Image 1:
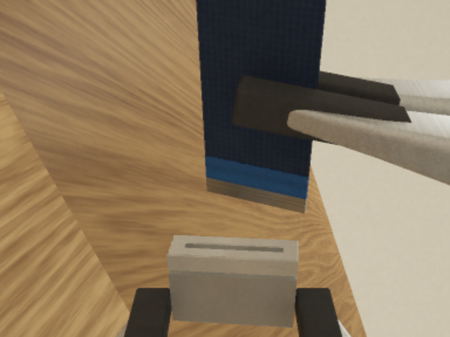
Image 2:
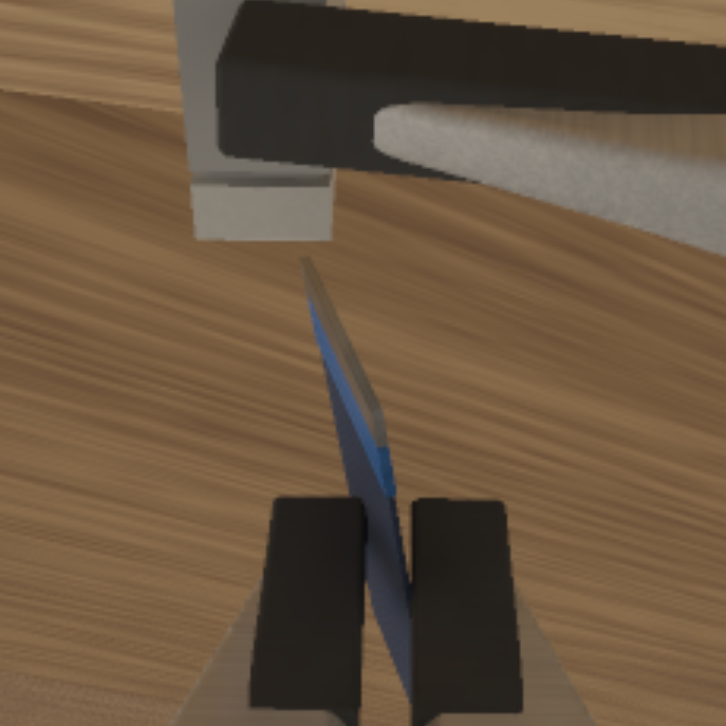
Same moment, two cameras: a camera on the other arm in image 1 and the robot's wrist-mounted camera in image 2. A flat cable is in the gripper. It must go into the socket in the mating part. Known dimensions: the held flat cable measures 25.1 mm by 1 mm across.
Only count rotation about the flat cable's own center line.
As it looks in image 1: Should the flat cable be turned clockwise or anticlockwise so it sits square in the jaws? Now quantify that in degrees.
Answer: Anticlockwise, 17.3 degrees

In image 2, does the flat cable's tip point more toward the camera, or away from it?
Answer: Toward
